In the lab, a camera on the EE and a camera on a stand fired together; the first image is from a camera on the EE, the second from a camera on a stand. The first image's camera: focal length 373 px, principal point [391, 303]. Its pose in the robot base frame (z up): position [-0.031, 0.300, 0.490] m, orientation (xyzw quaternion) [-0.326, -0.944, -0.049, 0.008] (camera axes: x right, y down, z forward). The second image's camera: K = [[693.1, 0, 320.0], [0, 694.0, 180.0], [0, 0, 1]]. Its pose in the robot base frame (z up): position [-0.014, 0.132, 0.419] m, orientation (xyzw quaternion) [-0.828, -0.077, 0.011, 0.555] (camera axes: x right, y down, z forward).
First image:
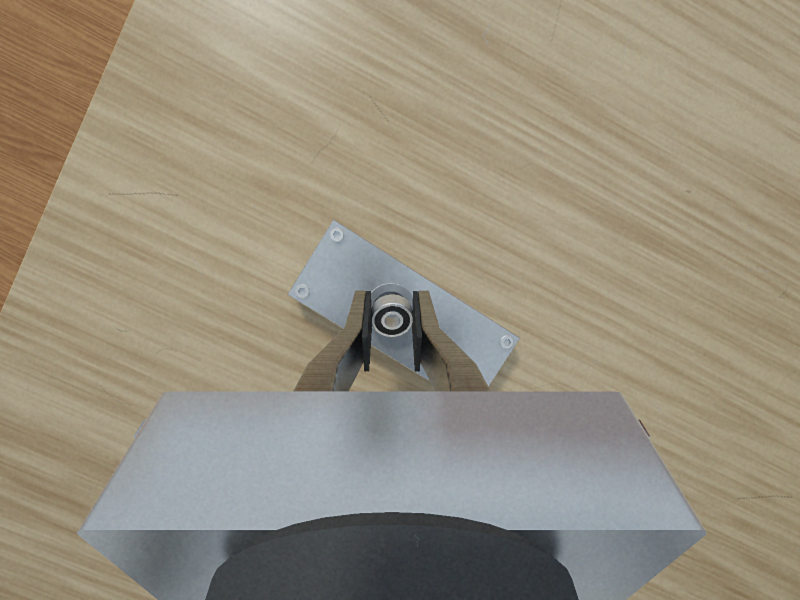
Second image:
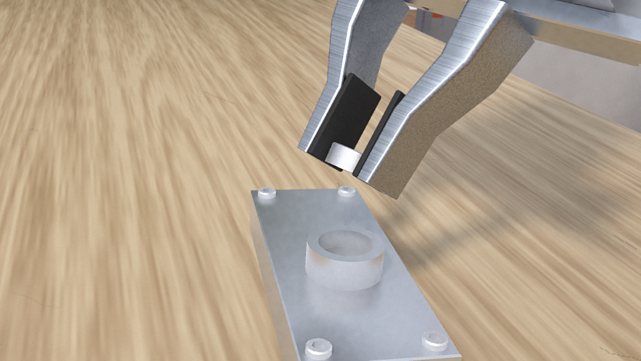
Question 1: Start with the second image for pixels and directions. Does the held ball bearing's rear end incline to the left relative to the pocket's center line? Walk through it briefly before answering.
Leading end at [350, 172]
10 mm back along its center line: [364, 140]
If it were straight, that would be at [353, 139]
The difference has a component of 11.5 px to the right
At about 3.53 px/mm, that's 11.5 / 3.53 = 3.3 mm
Its rear end leans asin(3.3 / 10) = 19° that way, so its leading end points to the left
Final answer: no
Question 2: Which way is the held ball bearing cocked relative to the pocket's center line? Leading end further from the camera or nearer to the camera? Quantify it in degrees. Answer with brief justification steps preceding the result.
If it were straight, the held ball bearing would be seen about 68° from end-on
It's seen about 91° from end-on
Its rear end leans 91 - 68 = 23° further from the camera, so its leading end points nearer to the camera
Final answer: nearer, 23°
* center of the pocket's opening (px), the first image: [390, 309]
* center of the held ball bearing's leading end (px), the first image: [391, 311]
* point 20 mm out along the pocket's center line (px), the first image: [392, 314]
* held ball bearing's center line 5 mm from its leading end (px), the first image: [392, 319]
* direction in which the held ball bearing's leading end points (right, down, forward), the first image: [-0.04, -0.56, 0.83]
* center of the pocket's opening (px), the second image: [346, 242]
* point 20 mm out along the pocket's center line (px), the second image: [351, 181]
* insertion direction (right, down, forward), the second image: [-0.07, 0.92, 0.38]
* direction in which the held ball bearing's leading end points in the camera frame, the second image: [-0.41, 0.91, 0.02]
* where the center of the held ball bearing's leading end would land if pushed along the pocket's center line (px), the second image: [343, 245]
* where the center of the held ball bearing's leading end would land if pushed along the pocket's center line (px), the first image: [389, 306]
